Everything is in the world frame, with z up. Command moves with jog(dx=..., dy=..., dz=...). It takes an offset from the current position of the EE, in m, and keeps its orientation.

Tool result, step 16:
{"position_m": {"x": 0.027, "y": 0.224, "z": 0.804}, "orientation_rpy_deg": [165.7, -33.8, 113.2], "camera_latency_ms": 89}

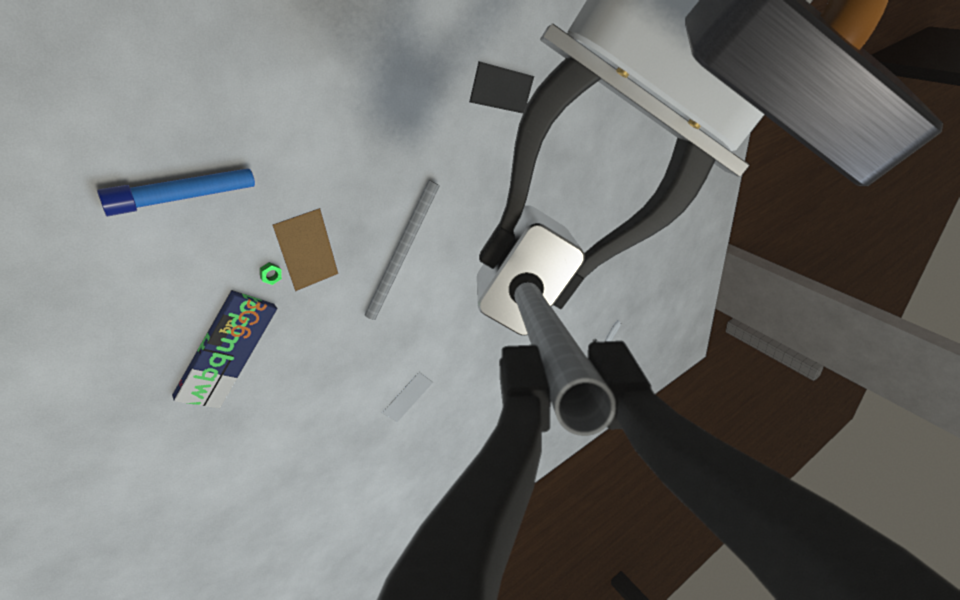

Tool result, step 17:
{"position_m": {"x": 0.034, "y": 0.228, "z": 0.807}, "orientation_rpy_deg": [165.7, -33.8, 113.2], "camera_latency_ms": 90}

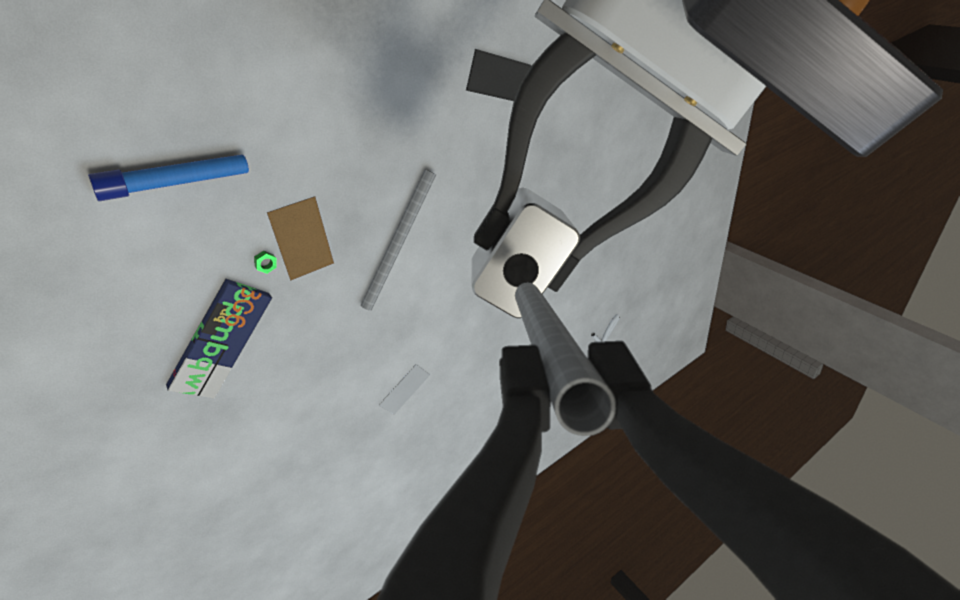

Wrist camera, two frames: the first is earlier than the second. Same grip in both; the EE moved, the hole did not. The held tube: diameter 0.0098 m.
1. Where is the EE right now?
{"x": 0.034, "y": 0.228, "z": 0.807}
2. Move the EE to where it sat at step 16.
jog(dx=-0.007, dy=-0.004, dz=-0.003)
